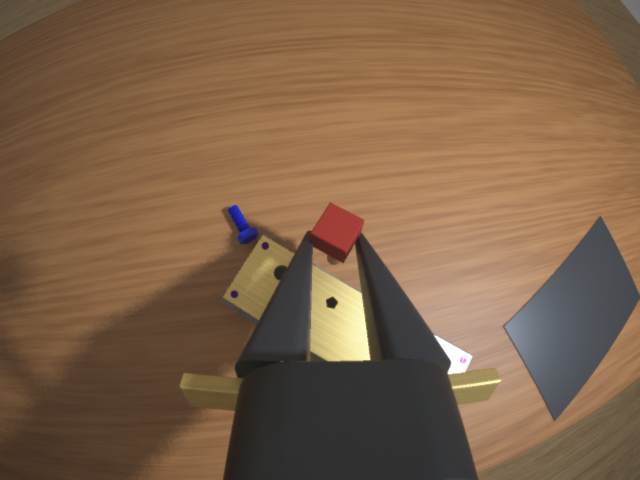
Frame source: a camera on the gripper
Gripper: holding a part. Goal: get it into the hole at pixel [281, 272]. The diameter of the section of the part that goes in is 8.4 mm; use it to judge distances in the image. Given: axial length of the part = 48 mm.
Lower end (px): (333, 258)
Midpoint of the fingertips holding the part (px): (333, 235)
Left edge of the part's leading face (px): (326, 258)
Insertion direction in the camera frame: [-0.07, 0.26, 0.96]
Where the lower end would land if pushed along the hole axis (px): (333, 259)
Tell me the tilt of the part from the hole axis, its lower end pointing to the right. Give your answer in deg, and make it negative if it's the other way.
+4
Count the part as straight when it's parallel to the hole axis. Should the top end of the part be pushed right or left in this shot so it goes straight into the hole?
Right.
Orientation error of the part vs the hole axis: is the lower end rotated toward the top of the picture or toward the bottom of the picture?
Down
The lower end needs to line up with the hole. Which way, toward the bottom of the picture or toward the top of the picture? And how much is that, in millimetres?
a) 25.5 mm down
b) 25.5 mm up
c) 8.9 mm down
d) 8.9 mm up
c
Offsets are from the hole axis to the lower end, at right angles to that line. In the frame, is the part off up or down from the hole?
up
